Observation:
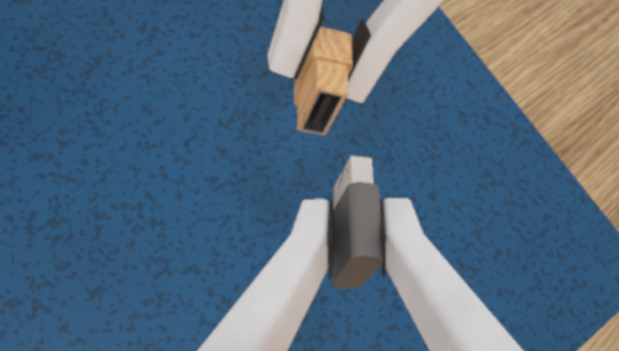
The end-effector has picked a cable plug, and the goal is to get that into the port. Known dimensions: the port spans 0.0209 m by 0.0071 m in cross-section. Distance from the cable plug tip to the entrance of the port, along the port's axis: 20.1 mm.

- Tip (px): (351, 173)
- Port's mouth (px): (321, 113)
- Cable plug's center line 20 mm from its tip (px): (354, 229)
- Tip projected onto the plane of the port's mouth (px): (351, 121)
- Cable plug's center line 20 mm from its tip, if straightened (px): (352, 228)

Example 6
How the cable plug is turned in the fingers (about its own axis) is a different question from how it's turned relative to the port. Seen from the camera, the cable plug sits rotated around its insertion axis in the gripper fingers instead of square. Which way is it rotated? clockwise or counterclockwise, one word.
clockwise

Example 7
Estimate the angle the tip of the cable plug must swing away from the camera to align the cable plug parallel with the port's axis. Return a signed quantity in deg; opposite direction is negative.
+1

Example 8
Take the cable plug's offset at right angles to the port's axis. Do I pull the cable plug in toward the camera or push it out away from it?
Pull it in toward the camera, 4.8 mm.

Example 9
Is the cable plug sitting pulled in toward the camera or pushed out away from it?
Pushed out away from the camera, 4.8 mm.
